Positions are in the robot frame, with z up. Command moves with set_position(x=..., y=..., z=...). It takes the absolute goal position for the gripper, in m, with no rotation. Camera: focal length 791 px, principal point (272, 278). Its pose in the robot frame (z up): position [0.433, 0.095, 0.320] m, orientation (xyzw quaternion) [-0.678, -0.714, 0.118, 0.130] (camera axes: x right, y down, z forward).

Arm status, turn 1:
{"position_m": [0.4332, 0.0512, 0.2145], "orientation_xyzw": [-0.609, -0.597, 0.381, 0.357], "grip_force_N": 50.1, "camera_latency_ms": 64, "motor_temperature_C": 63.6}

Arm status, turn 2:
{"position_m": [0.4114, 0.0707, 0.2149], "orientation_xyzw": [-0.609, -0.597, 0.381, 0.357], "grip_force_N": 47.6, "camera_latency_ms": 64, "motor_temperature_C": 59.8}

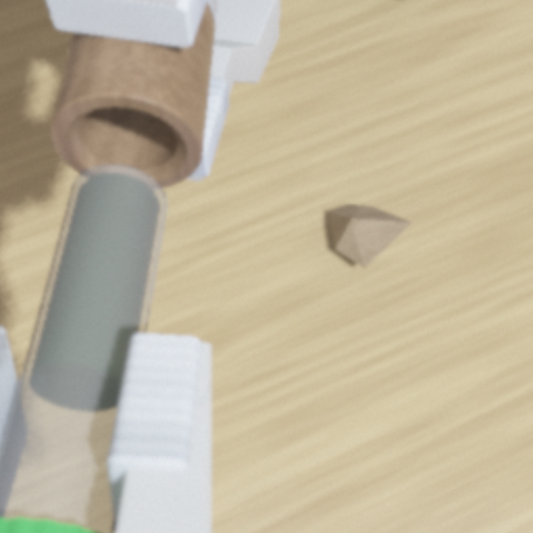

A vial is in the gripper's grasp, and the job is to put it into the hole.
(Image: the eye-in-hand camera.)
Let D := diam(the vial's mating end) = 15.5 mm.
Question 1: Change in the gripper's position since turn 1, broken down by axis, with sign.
[-0.0218, 0.0195, 0.0004]

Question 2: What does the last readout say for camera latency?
64 ms

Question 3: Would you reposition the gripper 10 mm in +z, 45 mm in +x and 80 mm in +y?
set_position(x=0.4564, y=0.1507, z=0.2249)

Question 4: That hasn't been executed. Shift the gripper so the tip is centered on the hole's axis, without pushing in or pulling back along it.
set_position(x=0.4114, y=0.0705, z=0.2149)
